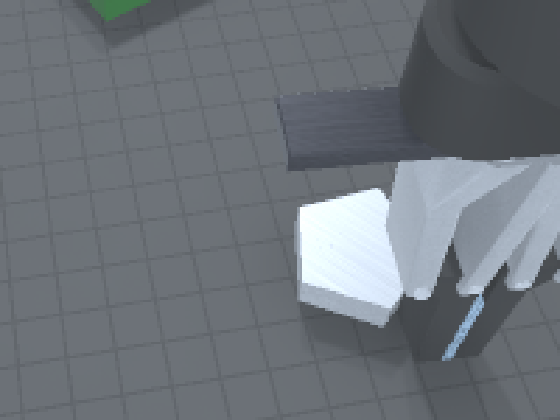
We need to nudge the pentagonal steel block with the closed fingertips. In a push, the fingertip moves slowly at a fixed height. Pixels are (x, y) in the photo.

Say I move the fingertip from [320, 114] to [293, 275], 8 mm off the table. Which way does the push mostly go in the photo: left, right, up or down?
down

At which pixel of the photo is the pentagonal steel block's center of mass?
[357, 255]

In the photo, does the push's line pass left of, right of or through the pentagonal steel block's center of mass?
Left of it

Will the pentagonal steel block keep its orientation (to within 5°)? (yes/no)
no
